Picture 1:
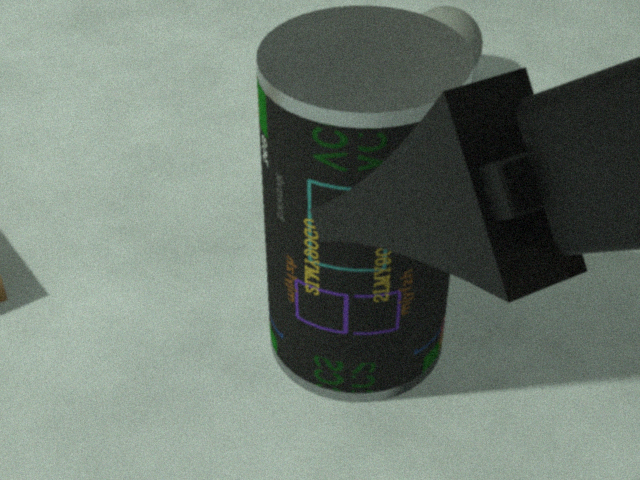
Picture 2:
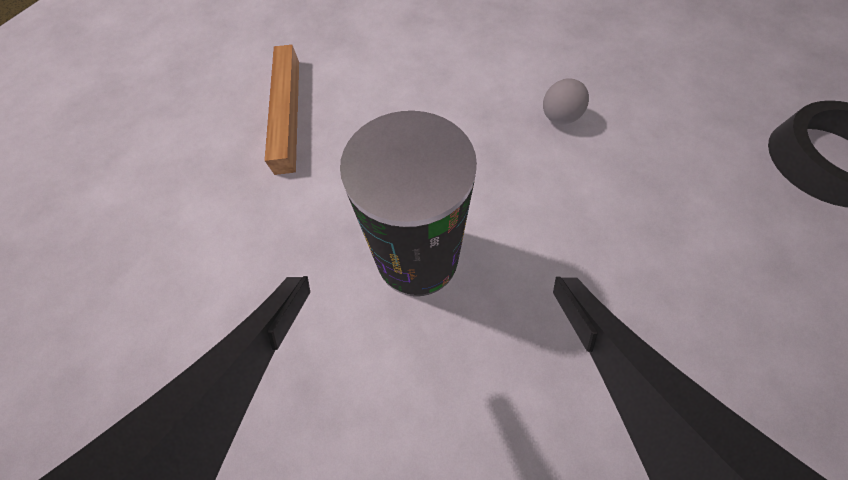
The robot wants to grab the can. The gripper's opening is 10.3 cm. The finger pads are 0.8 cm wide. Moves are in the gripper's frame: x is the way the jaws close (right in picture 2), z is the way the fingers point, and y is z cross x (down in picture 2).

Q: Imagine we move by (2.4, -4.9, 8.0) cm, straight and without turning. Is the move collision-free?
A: No

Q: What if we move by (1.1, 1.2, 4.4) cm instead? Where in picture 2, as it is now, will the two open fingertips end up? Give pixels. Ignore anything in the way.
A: (358, 259) and (544, 259)

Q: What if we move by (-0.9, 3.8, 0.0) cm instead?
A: (303, 352) and (522, 354)

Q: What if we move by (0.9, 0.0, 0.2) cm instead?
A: (332, 281) and (574, 282)

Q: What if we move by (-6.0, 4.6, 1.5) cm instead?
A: (218, 343) and (414, 344)
